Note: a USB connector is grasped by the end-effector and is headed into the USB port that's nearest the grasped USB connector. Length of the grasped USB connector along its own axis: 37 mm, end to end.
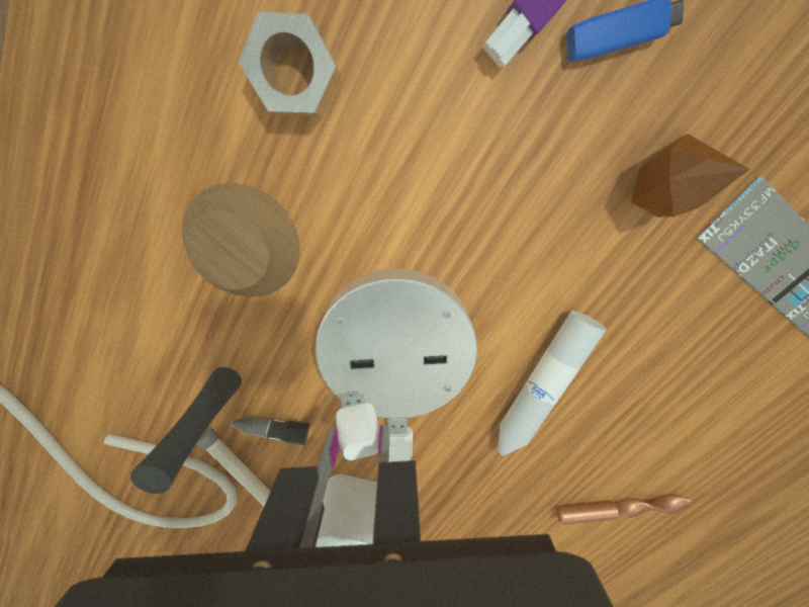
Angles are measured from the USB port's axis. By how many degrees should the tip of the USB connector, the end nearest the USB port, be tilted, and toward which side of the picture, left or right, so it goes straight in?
11.9° to the right
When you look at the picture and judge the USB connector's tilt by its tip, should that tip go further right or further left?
The tip should go further right.
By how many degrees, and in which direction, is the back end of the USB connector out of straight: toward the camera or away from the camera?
6.6°, toward the camera
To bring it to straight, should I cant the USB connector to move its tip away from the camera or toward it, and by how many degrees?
Tip toward the camera, 6.6°
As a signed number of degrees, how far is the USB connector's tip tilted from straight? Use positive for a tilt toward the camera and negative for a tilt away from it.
-6.6°
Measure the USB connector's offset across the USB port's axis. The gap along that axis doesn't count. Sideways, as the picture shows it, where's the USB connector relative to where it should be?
Too far left
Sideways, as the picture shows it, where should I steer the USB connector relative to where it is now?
Further right
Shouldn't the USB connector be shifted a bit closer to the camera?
Yes
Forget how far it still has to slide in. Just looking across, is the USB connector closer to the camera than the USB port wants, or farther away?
farther away
